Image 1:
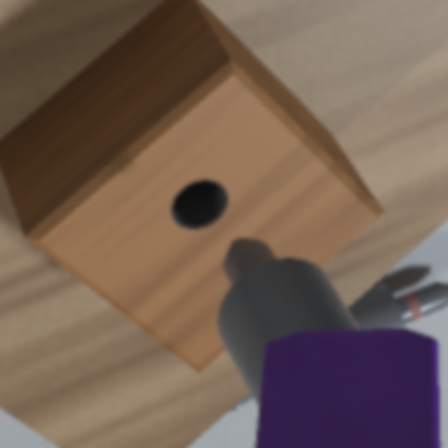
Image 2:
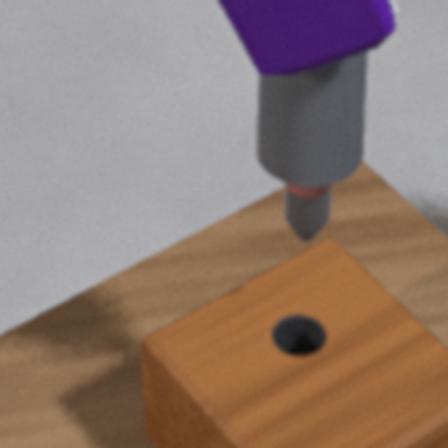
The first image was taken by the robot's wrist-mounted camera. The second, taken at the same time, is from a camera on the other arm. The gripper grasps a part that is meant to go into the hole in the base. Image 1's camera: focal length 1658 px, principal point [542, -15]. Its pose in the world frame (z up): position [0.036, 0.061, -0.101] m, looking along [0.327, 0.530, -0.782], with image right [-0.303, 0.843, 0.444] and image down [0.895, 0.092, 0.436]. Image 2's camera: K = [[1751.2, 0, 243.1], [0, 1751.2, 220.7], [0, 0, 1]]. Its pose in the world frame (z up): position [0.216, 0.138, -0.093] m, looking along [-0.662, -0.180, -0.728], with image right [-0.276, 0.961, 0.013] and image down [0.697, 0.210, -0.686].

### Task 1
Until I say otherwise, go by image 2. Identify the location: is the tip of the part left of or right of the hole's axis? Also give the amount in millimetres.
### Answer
right, 0.1 mm

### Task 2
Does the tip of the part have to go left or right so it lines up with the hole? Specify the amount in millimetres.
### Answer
left, 0.1 mm
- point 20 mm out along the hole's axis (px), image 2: [307, 189]
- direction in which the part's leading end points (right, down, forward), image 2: [-0.01, 0.74, 0.68]
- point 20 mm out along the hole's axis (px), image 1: [270, 340]

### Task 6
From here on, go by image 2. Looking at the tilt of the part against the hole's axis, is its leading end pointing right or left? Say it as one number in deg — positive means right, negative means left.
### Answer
0.7

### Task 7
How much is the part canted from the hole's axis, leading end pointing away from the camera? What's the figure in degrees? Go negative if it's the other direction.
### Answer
-4.2
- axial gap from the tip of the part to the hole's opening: 11.0 mm
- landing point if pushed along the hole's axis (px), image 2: [301, 312]
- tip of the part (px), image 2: [306, 235]
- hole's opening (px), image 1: [199, 204]
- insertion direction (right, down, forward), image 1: [-0.44, -0.44, 0.78]

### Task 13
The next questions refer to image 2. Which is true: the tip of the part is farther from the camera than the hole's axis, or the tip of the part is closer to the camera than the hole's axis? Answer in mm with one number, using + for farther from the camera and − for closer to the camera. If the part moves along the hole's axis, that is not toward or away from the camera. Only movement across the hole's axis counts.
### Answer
2.9
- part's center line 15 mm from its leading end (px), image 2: [311, 108]
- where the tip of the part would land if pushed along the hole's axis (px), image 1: [202, 177]
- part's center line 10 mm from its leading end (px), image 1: [276, 310]
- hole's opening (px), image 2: [299, 335]
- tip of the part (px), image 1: [239, 246]
